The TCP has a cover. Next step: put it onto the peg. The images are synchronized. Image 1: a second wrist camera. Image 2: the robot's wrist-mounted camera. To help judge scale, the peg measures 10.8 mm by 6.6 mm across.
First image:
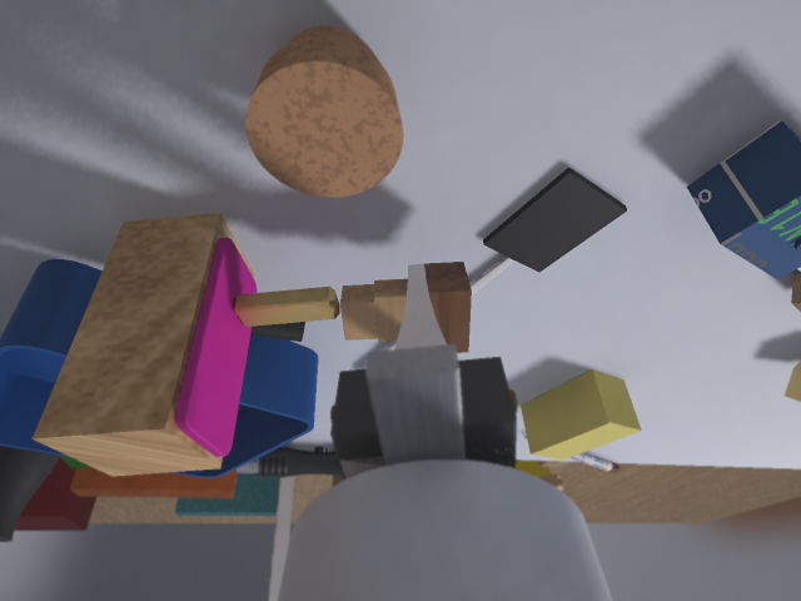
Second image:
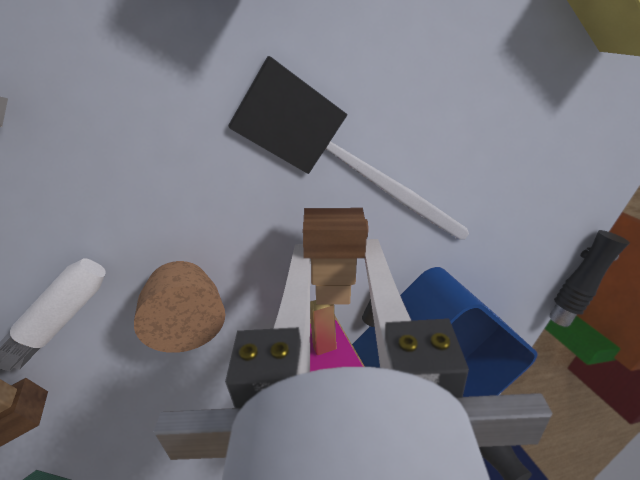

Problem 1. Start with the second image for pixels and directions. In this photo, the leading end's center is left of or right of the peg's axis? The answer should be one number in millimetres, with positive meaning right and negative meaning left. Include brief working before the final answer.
Leading end at (332, 296), peg at (321, 300)
Gap along the axis ≈ 1.1 mm
Pushed straight on, it lands at (332, 298)
Its miss has a component of 11.9 px right
Scale that way ≈ 2.18 px/mm
Offset = 11.9 / 2.18 = 5.5 mm
Answer: 5.5
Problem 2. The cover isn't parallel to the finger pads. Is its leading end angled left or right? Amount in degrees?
Left, 4°
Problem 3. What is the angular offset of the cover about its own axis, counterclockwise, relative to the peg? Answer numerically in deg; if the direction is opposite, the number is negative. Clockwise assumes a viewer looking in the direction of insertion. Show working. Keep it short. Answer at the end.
Across its leading end, its midline runs from (315, 296) to (349, 296)
Matched to the peg, that would run from (316, 300) to (348, 292)
So it's rolled about 20° clockwise
Answer: -20
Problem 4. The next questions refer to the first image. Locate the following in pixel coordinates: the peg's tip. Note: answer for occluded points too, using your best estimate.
(337, 302)
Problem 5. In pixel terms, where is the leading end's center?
(343, 313)
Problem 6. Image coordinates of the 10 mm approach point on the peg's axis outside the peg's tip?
(367, 299)
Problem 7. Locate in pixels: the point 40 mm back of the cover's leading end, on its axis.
(463, 306)
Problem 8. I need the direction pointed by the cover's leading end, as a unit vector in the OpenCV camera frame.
[-1.00, 0.05, 0.00]
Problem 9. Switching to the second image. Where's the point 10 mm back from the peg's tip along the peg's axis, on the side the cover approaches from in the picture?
(319, 284)
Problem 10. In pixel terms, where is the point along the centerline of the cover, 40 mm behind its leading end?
(334, 220)
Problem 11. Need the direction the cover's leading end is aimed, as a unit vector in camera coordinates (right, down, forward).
[0.00, 0.84, 0.54]
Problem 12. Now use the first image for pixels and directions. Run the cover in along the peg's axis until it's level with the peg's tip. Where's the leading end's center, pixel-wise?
(340, 313)
